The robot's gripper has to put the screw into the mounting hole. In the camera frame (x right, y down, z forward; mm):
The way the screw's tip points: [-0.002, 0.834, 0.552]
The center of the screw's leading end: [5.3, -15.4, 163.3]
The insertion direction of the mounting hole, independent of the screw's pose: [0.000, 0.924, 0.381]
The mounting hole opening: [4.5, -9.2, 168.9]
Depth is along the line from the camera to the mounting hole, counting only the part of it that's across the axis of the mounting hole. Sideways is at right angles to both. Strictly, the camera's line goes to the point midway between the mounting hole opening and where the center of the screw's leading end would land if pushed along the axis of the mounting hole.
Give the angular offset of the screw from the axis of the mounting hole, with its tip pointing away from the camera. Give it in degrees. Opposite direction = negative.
+11

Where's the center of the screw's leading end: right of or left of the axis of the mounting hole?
Right

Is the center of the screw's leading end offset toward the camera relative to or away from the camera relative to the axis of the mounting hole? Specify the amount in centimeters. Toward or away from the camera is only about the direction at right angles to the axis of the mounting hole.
Toward, 0.28 cm

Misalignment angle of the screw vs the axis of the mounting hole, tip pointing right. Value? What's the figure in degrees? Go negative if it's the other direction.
0
